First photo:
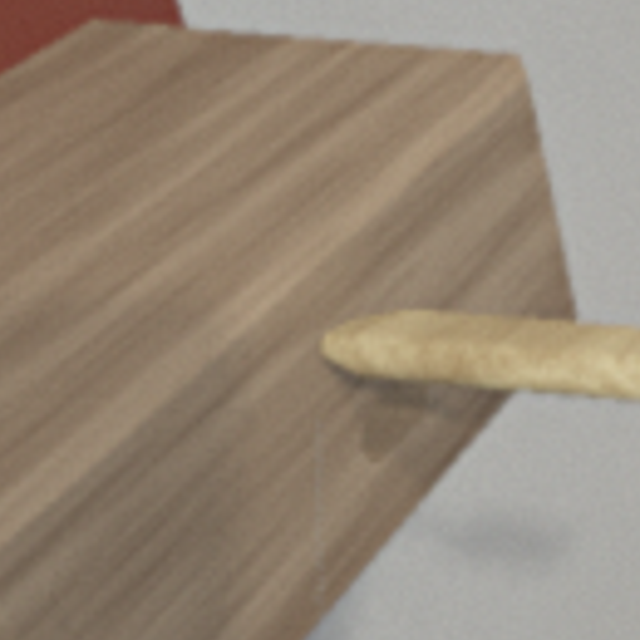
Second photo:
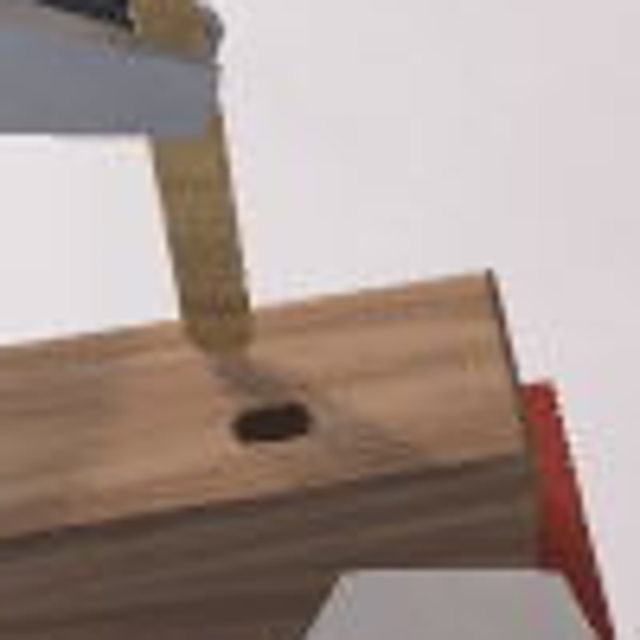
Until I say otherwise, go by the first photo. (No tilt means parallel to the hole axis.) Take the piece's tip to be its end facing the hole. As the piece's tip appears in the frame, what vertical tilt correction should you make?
Tip tilted up

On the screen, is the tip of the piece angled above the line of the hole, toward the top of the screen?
No

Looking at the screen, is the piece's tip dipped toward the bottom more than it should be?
Yes

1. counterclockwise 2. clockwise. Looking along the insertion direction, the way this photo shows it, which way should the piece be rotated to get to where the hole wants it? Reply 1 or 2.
1

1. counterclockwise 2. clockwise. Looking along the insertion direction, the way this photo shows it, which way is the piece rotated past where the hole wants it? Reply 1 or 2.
2

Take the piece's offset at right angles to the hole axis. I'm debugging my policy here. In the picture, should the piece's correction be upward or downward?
Downward

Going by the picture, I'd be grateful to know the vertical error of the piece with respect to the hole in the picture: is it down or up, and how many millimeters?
Up, 5.5 mm

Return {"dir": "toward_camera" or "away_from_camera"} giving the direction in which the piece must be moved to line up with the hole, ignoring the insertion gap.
{"dir": "away_from_camera"}

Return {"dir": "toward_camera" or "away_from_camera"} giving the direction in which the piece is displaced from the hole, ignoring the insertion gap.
{"dir": "toward_camera"}
